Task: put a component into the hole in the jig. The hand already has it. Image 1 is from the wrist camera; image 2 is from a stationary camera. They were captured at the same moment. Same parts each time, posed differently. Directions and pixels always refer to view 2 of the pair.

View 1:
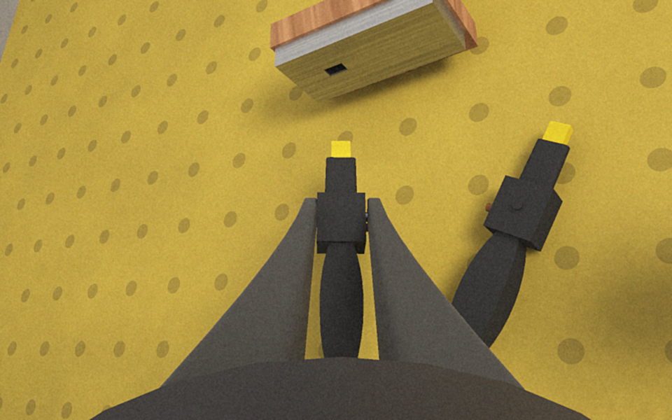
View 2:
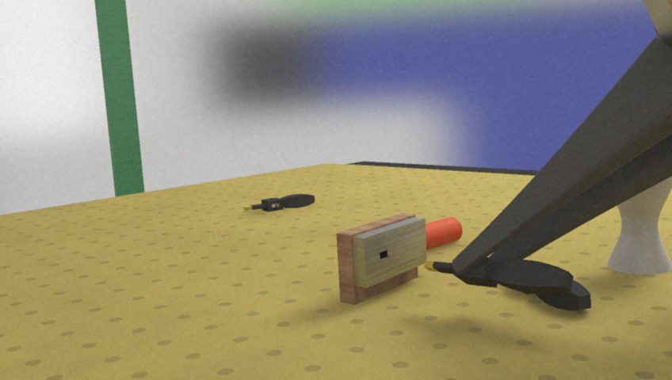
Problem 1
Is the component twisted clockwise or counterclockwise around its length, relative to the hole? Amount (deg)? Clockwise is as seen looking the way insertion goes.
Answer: Clockwise, 33°

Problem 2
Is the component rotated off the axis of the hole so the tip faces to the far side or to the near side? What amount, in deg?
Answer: 0°

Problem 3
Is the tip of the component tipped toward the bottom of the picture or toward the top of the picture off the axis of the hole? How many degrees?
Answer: Down, 2°

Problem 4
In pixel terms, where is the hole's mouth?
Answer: (383, 255)

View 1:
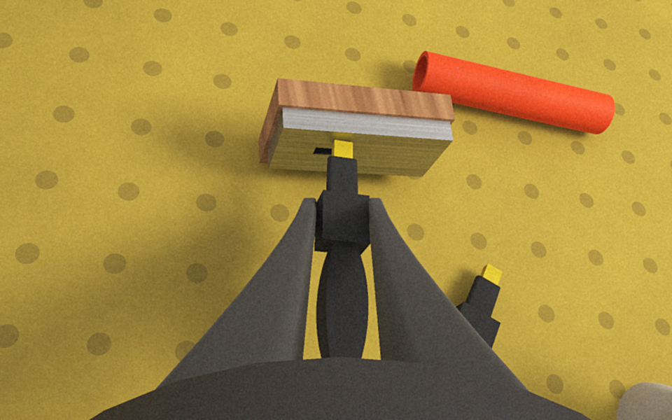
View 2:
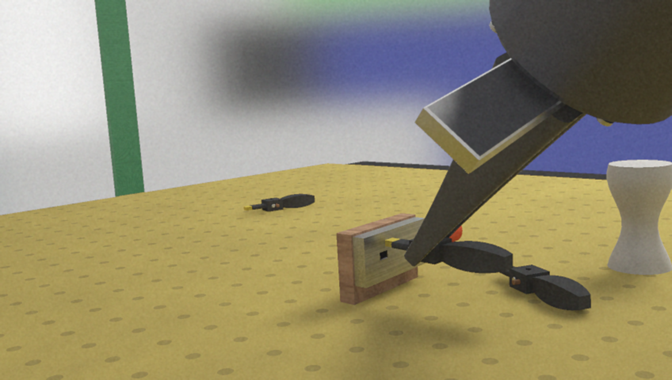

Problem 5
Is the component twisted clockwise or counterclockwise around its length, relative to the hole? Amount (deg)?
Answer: Counterclockwise, 1°

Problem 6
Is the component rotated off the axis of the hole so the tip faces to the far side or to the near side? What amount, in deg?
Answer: Far side, 5°

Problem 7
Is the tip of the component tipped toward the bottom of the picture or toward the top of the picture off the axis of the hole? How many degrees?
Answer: Up, 2°

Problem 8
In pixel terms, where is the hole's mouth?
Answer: (383, 255)

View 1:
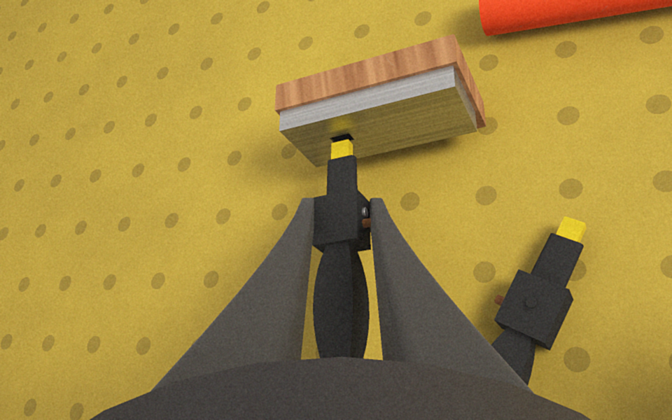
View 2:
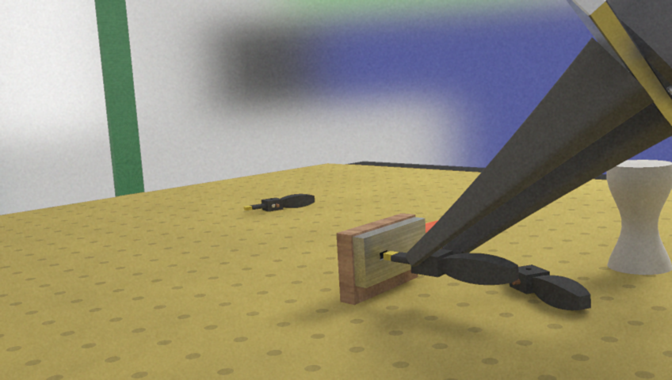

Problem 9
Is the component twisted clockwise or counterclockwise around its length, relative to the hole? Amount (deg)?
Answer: 0°

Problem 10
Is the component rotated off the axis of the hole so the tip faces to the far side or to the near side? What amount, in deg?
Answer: 0°

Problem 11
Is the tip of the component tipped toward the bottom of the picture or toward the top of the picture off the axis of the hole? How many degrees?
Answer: 0°

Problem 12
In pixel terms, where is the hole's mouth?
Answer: (383, 255)

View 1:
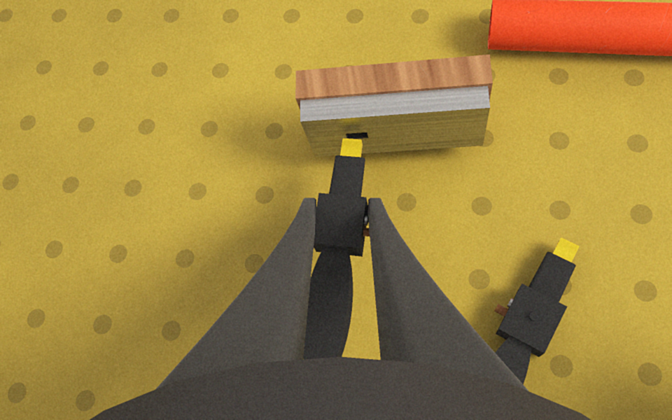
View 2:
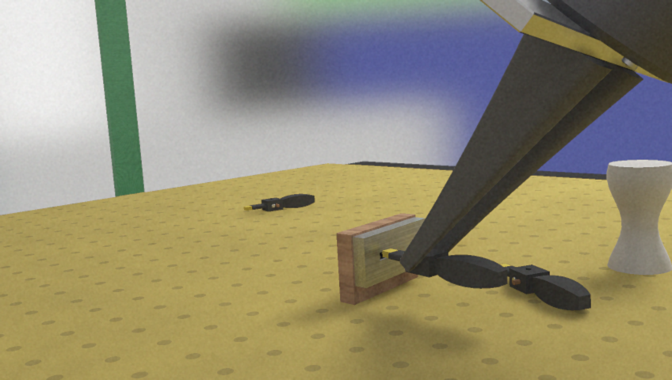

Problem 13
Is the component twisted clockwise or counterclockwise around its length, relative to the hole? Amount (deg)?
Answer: Clockwise, 1°

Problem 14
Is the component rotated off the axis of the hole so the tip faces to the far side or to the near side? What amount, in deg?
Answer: Far side, 8°

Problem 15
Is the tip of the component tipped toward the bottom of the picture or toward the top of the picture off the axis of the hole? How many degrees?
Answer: Up, 3°

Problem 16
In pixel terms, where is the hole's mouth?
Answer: (383, 255)
